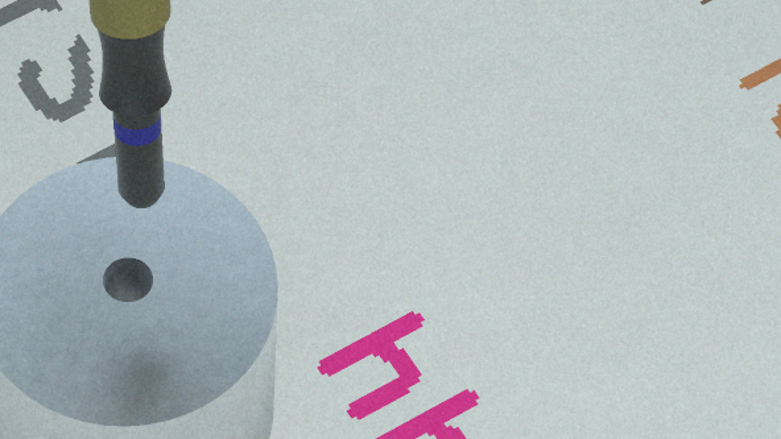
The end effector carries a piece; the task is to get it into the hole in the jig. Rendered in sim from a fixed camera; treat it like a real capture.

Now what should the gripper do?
Swing the piece's upper end 16 degrees nearer to the camera, pivoting on its lower end. Move the piece 2 mm to the left. Then slide it straight in.

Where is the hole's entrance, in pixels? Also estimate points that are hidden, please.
(127,279)

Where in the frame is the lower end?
(142,196)

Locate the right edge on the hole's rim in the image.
(153,278)

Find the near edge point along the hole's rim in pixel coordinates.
(129,302)

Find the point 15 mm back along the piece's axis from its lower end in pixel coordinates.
(134,83)

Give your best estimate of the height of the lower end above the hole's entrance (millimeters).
18

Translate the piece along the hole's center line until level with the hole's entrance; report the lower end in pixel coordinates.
(146,280)
